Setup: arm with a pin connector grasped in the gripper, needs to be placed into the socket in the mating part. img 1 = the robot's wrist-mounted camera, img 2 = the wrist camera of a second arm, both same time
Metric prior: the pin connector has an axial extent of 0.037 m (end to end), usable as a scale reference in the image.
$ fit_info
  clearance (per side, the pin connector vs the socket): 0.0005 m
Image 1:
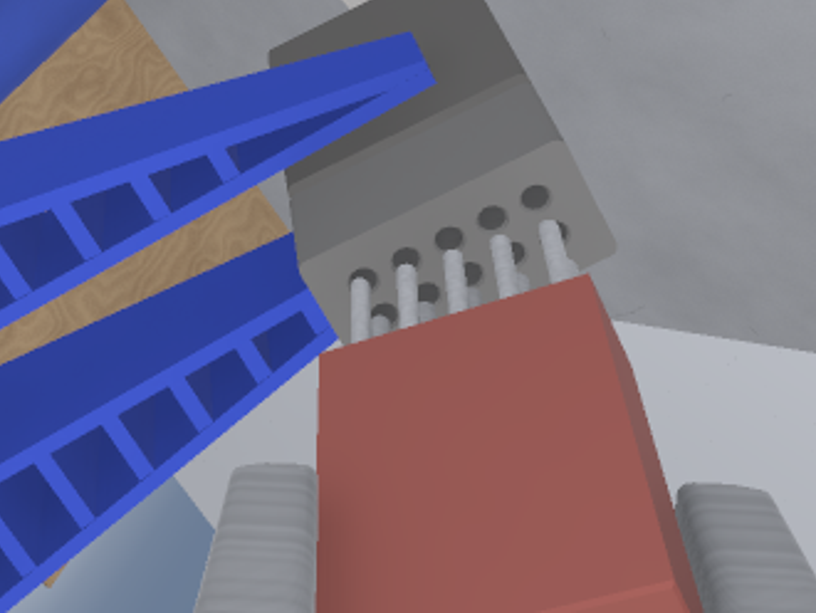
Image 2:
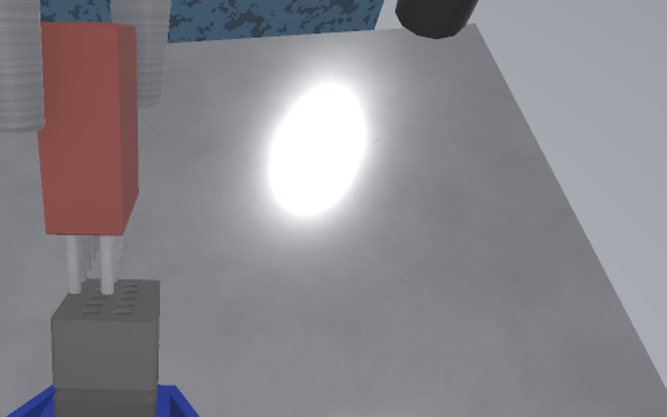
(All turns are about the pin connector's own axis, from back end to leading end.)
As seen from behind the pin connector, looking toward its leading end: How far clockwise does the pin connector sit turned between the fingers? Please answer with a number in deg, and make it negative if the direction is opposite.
-23
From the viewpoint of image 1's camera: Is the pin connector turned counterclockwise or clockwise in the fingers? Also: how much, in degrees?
Counterclockwise, 23°
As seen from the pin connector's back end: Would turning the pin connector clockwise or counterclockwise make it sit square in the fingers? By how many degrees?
Clockwise, 23°
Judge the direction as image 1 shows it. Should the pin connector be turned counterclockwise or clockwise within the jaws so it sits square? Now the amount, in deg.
Clockwise, 23°
